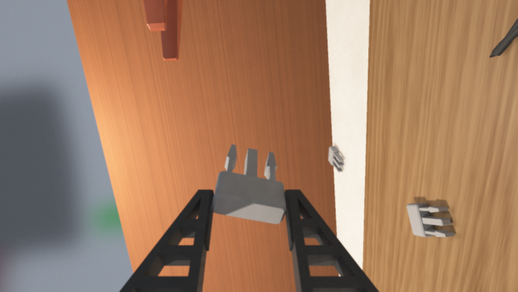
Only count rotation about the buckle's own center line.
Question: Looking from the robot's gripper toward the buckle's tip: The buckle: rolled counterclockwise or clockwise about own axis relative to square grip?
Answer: Clockwise
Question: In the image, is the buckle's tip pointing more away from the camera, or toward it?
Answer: Away
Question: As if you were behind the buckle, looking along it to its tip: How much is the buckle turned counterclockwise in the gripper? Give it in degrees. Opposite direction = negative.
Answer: -12
